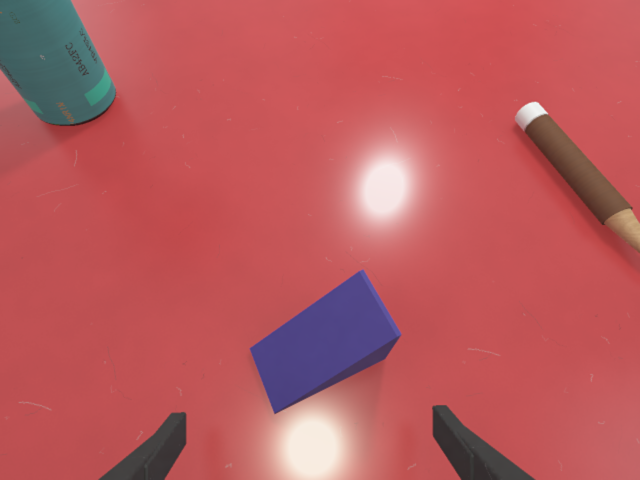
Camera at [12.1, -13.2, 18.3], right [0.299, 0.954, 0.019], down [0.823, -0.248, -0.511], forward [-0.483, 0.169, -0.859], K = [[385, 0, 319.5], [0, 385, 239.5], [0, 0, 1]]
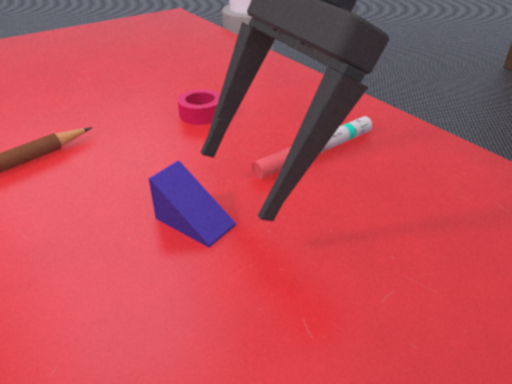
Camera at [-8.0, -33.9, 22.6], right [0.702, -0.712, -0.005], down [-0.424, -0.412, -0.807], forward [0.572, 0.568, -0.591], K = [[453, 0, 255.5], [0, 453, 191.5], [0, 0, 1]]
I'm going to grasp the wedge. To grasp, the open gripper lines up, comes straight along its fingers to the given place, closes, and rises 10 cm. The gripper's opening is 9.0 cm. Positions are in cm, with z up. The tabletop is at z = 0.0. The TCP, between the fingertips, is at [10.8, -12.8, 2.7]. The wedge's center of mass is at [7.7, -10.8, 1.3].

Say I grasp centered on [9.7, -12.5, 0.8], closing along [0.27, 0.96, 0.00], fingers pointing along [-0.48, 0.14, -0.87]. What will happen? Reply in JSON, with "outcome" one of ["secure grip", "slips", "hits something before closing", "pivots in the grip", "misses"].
{"outcome": "slips"}
